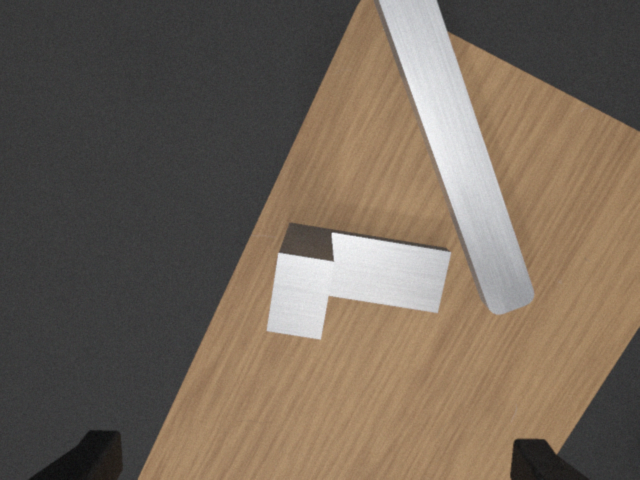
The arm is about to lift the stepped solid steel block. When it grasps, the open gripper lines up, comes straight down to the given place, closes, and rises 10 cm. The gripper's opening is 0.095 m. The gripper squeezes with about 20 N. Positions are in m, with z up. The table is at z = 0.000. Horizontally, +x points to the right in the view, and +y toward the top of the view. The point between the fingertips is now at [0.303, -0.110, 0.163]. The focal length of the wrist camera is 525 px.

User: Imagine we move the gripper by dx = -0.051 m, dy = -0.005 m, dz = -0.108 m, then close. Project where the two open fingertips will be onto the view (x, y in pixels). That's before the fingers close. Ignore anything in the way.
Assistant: [98, 315] and [311, 319]

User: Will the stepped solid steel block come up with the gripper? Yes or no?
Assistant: No

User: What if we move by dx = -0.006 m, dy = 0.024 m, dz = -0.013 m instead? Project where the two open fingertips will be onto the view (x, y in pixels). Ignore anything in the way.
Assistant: [110, 337] and [475, 344]

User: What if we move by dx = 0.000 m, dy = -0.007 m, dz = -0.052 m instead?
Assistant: [180, 378] and [456, 383]

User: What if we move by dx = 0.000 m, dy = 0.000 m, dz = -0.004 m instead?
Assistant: [128, 441] and [505, 448]
